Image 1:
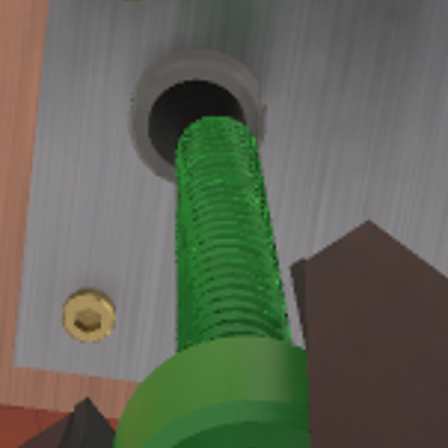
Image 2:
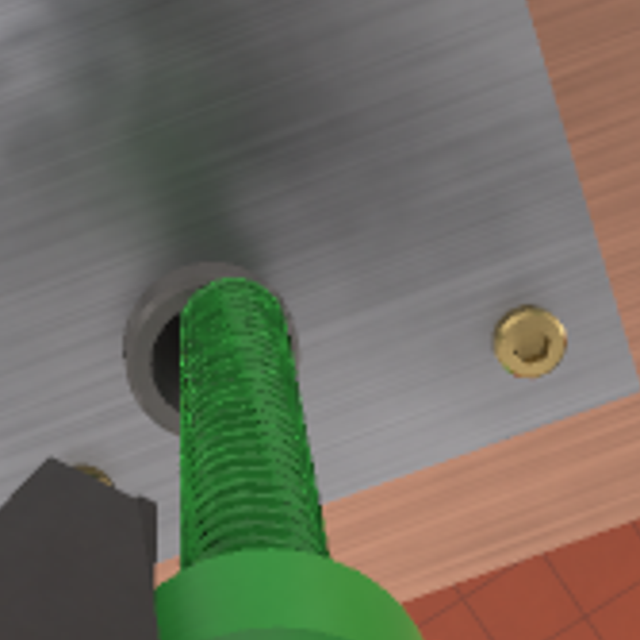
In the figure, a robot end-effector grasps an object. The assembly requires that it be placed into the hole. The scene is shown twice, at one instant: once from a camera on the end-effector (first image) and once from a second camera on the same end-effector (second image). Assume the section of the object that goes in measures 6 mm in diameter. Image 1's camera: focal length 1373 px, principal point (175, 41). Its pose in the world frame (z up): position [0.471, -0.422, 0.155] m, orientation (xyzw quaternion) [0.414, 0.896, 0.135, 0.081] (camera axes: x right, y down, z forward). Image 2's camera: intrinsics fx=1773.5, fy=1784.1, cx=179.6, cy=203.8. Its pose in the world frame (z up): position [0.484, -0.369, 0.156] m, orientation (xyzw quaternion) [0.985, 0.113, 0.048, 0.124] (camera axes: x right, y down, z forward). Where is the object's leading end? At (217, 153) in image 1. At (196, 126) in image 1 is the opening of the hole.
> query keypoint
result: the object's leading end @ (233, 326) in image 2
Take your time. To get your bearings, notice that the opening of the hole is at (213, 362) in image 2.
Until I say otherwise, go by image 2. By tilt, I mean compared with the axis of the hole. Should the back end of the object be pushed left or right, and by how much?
Right, 3.7°
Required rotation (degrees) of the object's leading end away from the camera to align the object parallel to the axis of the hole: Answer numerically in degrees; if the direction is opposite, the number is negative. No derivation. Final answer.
-1.2
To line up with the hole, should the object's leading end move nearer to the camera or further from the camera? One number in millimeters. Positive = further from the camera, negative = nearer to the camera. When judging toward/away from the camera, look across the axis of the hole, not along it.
1.8
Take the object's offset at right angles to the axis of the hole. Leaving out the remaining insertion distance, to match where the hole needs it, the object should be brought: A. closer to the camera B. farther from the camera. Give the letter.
B
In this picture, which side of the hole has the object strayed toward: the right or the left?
It has strayed toward the right.
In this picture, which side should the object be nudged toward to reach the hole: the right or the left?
It should be nudged toward the left.
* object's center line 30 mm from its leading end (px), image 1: (234, 352)
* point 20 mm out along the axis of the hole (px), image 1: (190, 255)
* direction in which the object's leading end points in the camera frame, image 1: [0.00, -0.25, 0.97]
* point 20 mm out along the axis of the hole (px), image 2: (251, 515)
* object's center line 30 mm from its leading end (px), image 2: (255, 574)
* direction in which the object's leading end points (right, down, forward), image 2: [0.00, -0.25, 0.97]
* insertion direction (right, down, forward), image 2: [-0.07, -0.26, 0.96]
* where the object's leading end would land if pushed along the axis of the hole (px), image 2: (232, 324)
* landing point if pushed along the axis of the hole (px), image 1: (217, 151)
